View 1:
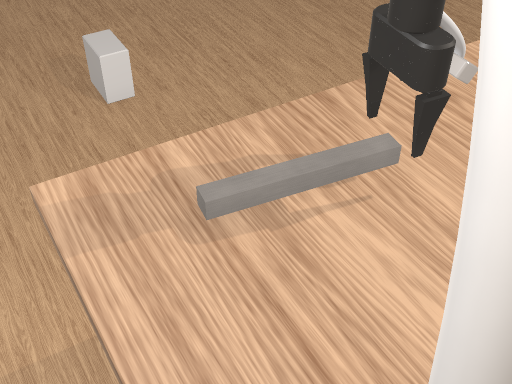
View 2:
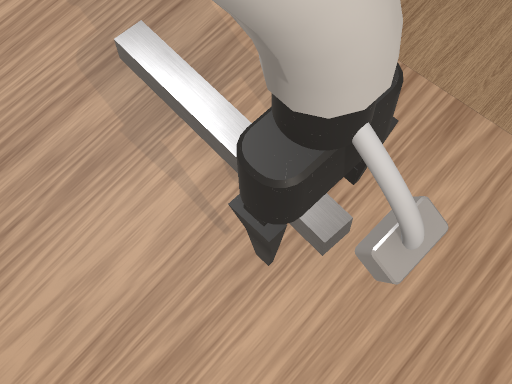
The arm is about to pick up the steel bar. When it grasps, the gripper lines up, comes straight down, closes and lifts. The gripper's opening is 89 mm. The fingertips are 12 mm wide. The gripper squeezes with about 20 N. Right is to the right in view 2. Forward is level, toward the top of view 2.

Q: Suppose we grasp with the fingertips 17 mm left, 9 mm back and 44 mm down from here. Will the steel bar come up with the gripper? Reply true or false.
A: false
